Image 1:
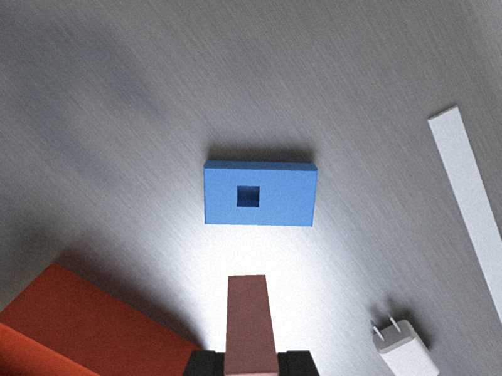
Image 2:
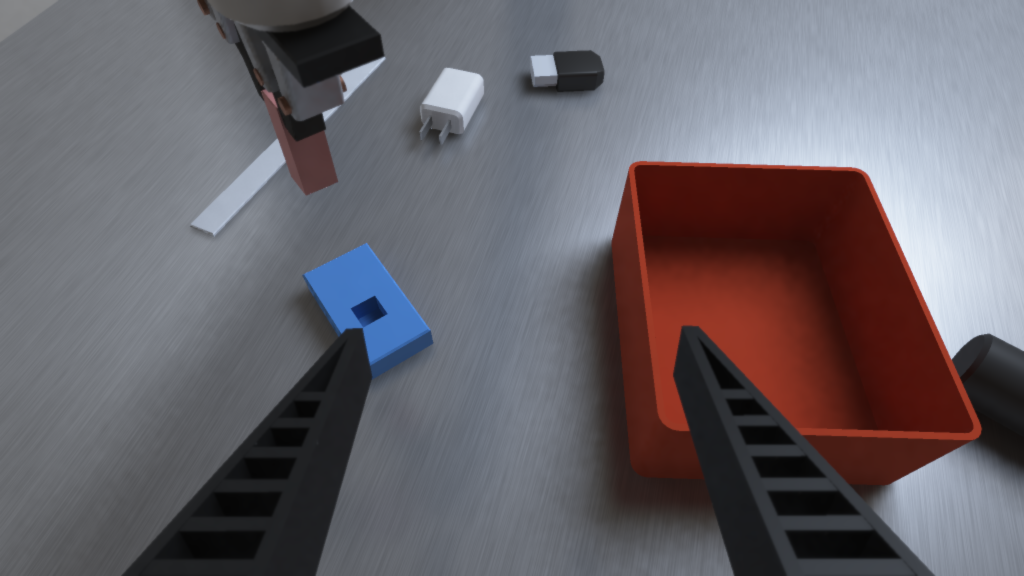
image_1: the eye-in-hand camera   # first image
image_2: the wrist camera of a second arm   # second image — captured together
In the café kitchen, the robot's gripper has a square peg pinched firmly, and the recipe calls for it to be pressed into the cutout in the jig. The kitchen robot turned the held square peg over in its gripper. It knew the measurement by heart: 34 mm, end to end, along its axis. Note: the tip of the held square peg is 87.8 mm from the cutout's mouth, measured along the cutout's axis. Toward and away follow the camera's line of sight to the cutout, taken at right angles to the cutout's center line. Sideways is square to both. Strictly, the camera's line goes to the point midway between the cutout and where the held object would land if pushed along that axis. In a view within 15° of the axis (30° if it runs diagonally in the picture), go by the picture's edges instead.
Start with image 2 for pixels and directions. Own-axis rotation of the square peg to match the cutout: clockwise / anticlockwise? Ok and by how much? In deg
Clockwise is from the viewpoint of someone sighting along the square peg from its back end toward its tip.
1 degree clockwise

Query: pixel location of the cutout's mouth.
[369, 311]

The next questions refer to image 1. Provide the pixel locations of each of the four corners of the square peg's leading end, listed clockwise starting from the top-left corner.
[228, 275], [264, 274], [263, 302], [229, 303]

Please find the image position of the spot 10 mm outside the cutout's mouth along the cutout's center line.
[248, 203]

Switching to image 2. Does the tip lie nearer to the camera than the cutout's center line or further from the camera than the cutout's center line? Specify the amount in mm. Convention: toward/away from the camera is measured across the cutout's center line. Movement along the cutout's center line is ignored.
0.3 mm nearer

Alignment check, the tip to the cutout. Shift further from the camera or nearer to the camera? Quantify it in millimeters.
0.3 mm further

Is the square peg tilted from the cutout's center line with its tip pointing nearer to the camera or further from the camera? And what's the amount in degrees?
3 degrees nearer

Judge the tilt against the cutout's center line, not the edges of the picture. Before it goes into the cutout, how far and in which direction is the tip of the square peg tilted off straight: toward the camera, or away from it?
3° toward the camera

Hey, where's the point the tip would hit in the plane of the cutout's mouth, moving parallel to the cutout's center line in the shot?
[364, 313]

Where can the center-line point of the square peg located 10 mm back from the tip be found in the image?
[307, 157]

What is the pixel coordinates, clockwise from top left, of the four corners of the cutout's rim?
[350, 308], [374, 295], [387, 314], [363, 327]

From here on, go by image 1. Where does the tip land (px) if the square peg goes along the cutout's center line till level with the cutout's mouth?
[248, 192]

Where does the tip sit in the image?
[246, 289]

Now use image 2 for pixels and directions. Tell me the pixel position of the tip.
[314, 180]

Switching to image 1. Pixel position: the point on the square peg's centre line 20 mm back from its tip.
[249, 339]

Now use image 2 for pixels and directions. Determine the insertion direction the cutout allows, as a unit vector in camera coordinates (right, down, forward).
[-0.01, 0.57, 0.82]

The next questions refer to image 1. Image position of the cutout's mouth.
[248, 196]

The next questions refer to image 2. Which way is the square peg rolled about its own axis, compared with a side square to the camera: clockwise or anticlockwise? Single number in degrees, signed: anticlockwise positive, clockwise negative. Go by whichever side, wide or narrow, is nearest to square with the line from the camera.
+14

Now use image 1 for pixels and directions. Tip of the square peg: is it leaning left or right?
Left.

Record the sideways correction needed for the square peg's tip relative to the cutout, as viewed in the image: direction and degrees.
Right, 3°
